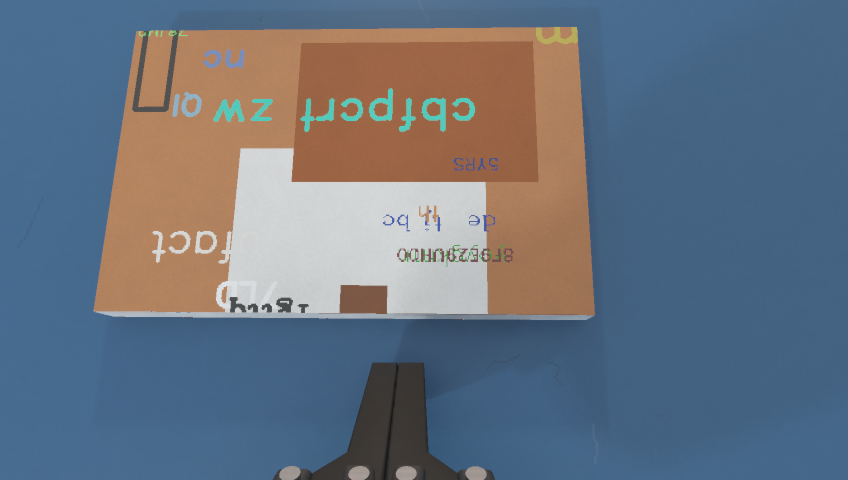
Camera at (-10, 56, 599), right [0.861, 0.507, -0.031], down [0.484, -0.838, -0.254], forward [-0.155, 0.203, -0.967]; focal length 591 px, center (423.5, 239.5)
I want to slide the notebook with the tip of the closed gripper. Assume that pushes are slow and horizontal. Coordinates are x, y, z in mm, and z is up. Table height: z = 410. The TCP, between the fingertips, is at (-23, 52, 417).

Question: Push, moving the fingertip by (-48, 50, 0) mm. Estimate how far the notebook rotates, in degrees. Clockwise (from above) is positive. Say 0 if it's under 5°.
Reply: 0

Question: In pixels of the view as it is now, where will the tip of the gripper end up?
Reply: (352, 173)

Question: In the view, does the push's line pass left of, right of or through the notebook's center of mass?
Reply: Through it

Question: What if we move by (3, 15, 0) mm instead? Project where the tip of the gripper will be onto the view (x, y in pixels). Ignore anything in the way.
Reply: (432, 348)

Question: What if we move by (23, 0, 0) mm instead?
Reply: (465, 426)

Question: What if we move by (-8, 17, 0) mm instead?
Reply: (405, 321)

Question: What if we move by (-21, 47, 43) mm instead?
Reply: (412, 172)
